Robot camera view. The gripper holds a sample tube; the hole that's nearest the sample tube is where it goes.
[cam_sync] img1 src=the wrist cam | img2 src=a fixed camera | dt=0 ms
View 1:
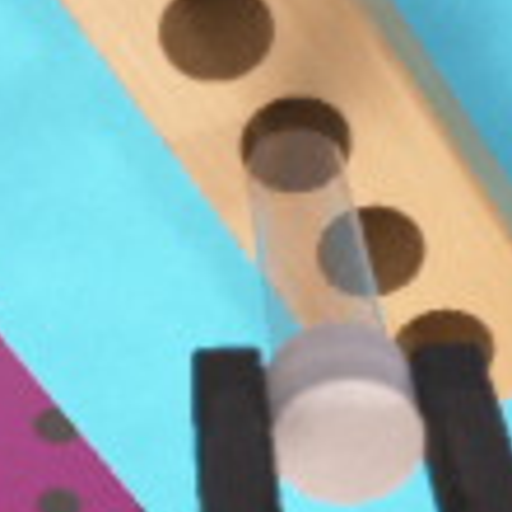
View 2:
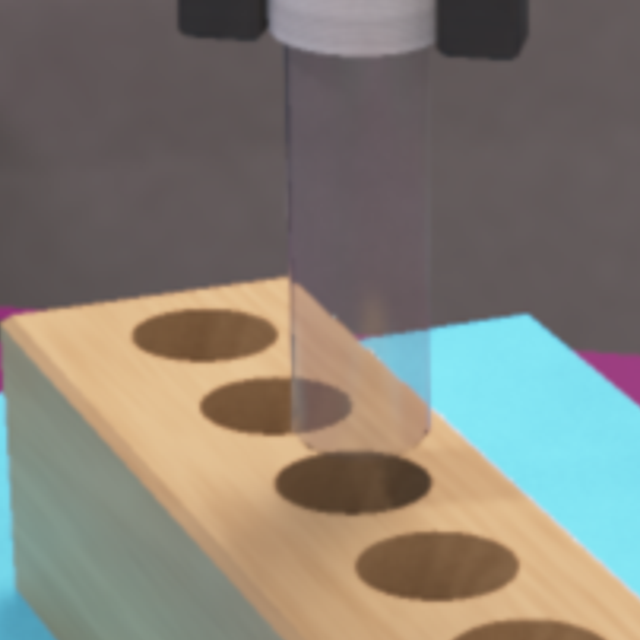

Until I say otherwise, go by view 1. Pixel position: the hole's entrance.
(296, 145)

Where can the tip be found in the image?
(294, 168)

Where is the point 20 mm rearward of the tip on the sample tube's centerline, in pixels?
(312, 265)

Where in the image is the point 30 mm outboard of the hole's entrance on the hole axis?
(325, 292)

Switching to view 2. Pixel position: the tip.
(361, 435)

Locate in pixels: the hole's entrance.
(353, 482)

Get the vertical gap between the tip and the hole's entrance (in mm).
4.6

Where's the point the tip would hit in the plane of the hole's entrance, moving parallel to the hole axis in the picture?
(362, 480)

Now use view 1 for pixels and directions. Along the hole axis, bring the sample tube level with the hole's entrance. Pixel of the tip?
(290, 148)

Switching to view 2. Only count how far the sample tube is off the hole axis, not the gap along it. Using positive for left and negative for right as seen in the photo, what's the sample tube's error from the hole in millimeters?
-0.8 mm

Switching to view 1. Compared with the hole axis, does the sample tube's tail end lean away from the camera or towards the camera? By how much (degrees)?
0.3° towards
